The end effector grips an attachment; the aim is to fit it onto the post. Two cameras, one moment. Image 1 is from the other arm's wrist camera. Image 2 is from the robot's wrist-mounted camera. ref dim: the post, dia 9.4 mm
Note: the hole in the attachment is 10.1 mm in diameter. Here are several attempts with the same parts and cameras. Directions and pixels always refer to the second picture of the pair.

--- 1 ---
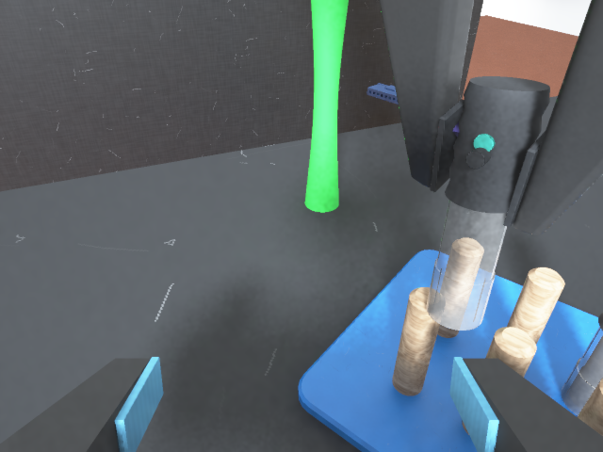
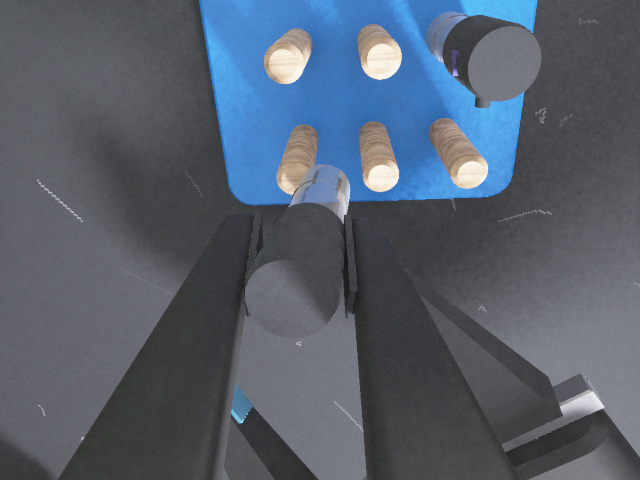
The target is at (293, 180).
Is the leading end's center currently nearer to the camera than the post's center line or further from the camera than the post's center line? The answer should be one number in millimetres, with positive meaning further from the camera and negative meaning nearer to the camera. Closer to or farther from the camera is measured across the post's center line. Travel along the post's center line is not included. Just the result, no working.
+0.6
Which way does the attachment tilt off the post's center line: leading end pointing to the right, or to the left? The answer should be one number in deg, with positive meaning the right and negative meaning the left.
+4
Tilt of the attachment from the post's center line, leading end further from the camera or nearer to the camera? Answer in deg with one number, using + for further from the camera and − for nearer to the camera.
+4
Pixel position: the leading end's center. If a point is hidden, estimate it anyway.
(324, 189)
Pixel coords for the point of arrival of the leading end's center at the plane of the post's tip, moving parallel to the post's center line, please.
(324, 188)
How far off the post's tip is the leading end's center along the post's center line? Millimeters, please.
0.8 mm

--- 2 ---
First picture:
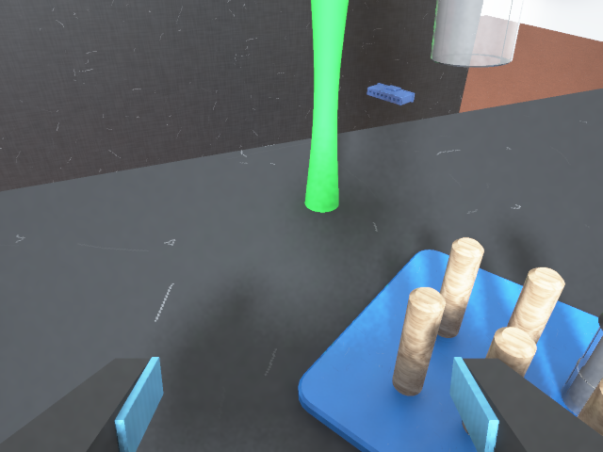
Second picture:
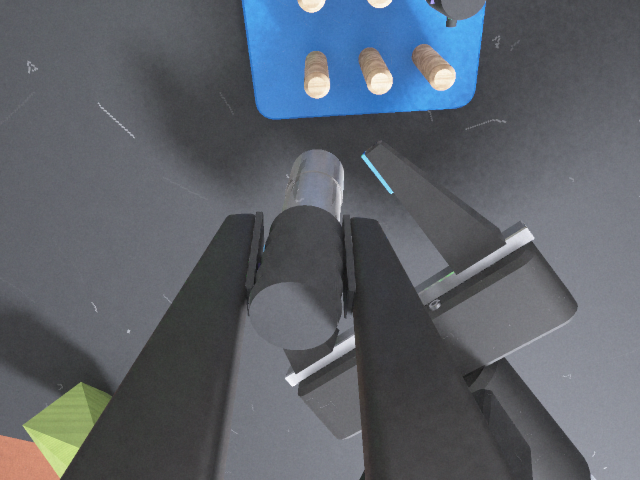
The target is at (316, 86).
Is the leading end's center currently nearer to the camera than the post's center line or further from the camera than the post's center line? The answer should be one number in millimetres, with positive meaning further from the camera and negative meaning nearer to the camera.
+5.7
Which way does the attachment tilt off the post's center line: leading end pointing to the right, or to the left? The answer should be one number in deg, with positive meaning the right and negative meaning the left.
+5
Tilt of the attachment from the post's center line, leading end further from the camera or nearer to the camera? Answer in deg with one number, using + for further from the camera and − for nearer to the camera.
+1
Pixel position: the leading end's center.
(317, 173)
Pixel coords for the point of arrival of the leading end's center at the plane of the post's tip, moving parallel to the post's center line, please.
(316, 102)
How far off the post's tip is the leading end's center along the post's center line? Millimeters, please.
60.1 mm

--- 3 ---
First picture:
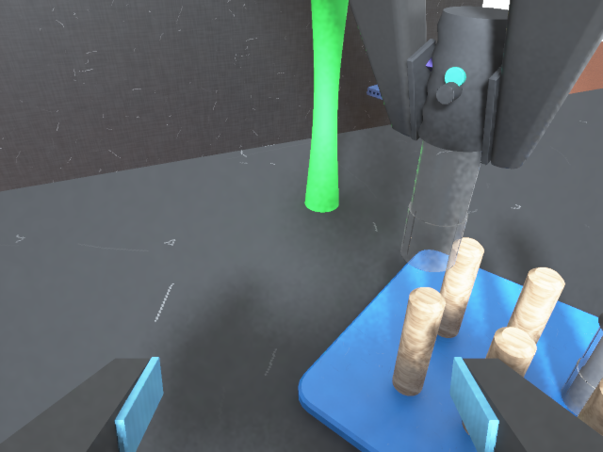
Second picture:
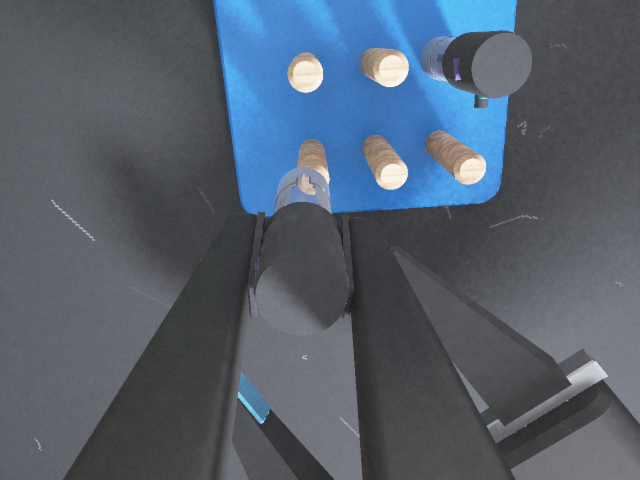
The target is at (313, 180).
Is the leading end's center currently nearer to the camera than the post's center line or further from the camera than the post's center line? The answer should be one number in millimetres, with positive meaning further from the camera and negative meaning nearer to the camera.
-0.2
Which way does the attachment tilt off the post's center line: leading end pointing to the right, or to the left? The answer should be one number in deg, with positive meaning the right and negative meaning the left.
0
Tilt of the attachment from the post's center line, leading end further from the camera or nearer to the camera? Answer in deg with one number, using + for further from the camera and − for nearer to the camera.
0
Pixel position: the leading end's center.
(303, 192)
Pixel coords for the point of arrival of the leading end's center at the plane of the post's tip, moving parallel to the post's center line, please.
(303, 179)
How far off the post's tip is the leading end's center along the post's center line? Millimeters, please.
11.9 mm

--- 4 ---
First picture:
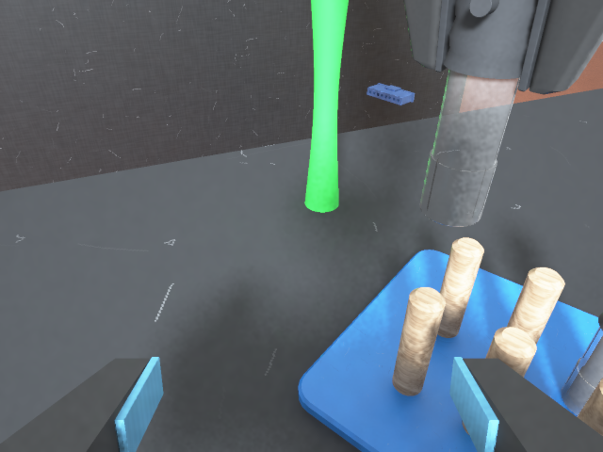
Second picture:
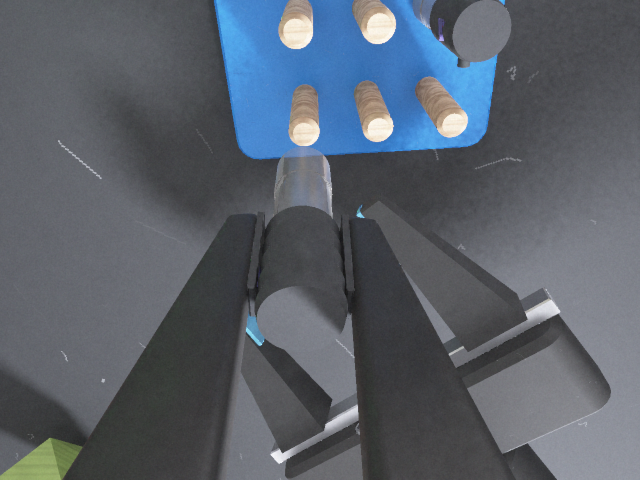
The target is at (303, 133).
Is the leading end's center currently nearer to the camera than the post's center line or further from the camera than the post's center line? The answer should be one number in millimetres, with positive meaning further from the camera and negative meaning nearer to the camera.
0.0
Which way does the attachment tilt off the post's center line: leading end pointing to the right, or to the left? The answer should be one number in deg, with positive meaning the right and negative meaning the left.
0
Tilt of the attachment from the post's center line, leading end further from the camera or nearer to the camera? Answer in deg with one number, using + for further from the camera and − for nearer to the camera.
0
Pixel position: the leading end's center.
(303, 170)
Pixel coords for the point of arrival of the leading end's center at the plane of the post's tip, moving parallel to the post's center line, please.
(304, 133)
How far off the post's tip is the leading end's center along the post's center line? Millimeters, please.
26.5 mm
